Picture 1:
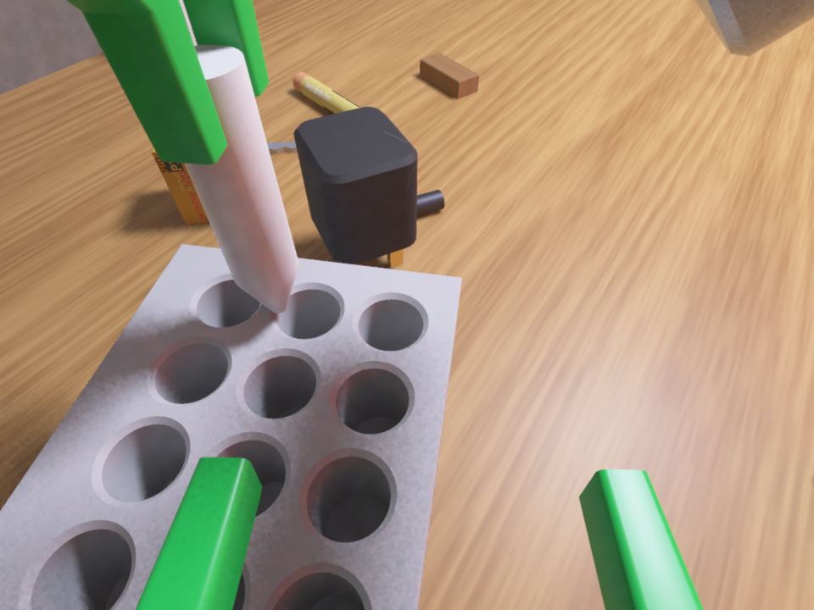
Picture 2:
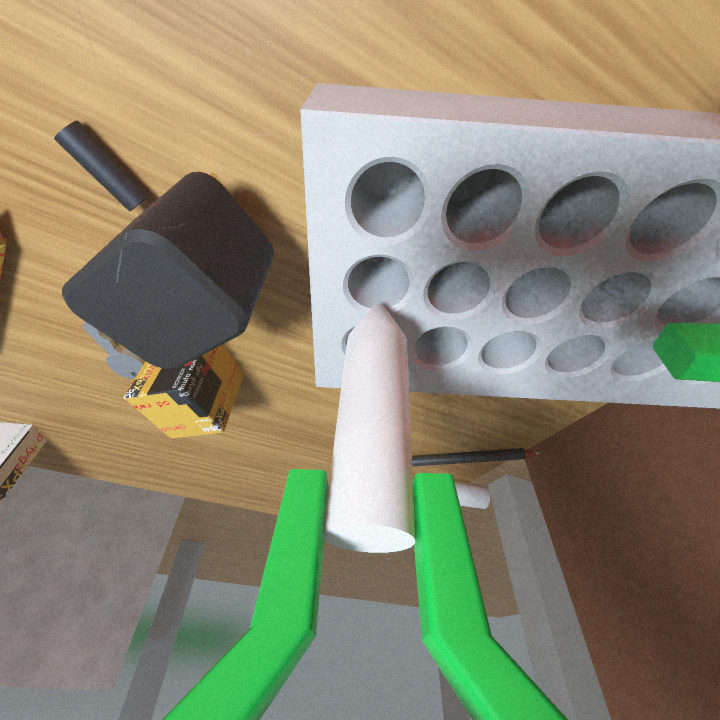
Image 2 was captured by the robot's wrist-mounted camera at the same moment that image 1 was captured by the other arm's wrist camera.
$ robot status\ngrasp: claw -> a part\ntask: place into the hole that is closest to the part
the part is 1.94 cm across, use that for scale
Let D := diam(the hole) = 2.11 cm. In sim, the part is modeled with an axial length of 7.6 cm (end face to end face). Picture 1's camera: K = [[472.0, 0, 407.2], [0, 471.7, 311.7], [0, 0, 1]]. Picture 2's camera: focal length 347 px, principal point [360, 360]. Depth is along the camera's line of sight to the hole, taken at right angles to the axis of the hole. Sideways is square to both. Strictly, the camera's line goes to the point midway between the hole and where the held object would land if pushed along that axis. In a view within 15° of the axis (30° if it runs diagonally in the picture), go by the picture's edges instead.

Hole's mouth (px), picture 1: [307, 310]
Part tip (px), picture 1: [279, 307]
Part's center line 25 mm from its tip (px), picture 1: [259, 250]
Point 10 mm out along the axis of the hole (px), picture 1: [302, 289]
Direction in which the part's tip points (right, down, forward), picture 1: [0.02, 0.66, 0.75]
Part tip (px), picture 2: [378, 309]
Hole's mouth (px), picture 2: [378, 287]
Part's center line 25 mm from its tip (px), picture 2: [376, 361]
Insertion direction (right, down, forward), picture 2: [0.02, -0.72, 0.69]
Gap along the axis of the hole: 0.3 mm
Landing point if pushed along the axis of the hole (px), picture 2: [378, 309]
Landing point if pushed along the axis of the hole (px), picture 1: [279, 308]
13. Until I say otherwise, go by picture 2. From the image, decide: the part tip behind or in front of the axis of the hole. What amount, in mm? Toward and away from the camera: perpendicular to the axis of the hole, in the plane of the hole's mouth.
Behind, 9.3 mm
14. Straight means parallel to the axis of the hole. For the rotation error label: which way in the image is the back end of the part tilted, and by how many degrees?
Left, 2°
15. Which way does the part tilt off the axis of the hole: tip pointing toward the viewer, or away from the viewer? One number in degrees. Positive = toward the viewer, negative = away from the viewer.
+1
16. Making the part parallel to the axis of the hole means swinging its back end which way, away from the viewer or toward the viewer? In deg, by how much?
Toward, 1°
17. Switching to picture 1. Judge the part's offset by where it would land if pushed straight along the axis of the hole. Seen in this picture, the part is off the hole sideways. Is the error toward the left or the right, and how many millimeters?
Toward the left, 8.4 mm
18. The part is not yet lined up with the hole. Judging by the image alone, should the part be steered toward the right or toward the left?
Toward the right
